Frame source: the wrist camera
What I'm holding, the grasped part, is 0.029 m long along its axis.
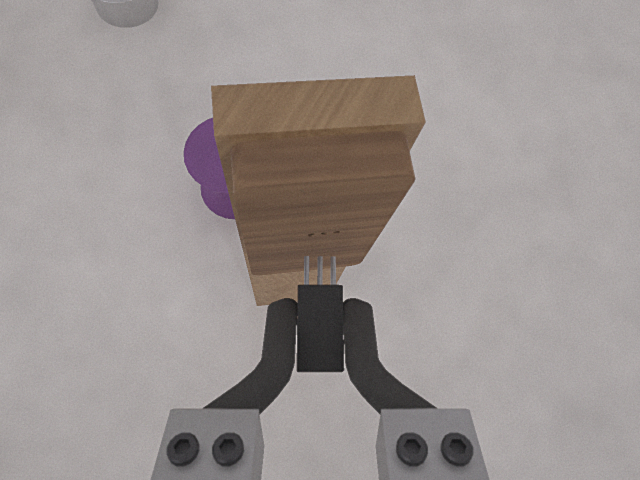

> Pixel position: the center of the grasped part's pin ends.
[319, 256]

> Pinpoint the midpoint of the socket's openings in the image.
[324, 233]

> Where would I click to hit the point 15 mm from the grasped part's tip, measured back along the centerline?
[319, 313]

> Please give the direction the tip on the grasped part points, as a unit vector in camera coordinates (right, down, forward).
[0.00, -0.95, 0.31]

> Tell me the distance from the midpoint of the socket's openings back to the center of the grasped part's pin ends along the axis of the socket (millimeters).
6.3 mm

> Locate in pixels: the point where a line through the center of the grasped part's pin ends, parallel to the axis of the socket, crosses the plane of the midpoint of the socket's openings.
[316, 234]

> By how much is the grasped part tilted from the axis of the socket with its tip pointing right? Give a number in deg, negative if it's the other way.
7

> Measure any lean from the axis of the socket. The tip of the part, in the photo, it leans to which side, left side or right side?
right

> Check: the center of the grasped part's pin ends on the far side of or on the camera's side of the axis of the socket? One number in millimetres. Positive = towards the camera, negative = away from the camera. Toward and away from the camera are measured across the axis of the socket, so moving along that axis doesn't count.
0.3

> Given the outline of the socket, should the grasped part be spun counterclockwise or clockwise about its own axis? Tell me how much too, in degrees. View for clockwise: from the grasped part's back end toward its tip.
clockwise, 3°

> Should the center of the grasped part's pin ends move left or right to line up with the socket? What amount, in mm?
right, 1.9 mm
